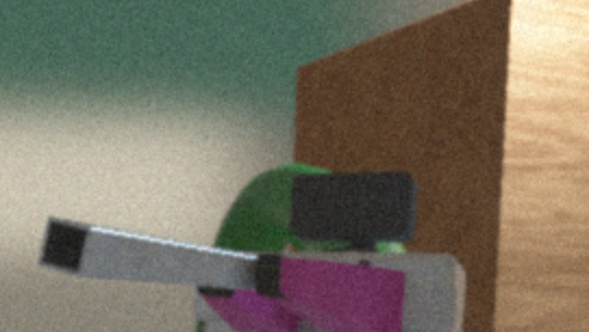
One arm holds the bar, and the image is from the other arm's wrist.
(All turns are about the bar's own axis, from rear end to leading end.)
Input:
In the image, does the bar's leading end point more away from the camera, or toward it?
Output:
toward

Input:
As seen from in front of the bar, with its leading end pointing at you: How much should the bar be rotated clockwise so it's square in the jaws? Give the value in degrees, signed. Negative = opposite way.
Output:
-13.4

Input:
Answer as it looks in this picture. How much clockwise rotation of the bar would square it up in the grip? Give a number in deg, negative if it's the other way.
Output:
-13.4
